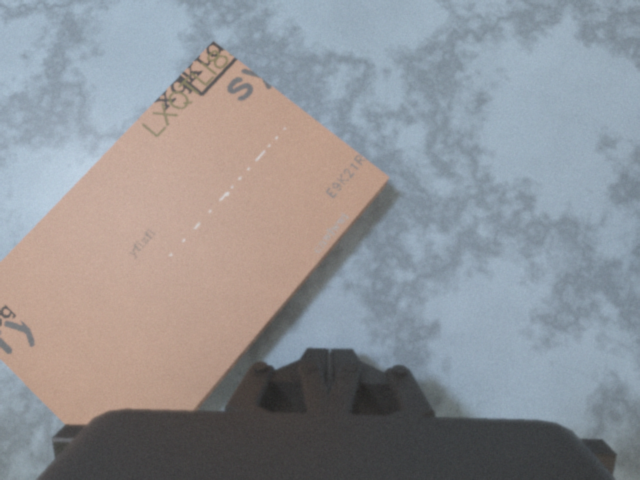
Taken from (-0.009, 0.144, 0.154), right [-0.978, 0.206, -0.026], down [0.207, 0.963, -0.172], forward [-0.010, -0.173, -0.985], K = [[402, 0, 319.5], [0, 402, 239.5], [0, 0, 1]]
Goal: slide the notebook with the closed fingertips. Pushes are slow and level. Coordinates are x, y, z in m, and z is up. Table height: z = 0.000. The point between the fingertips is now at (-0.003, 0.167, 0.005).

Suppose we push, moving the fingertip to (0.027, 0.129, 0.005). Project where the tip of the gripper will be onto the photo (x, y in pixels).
(228, 290)

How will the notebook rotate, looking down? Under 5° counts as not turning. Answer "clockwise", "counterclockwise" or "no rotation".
no rotation

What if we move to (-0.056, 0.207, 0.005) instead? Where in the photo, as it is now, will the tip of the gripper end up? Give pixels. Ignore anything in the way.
(506, 465)

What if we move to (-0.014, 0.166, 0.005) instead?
(357, 368)
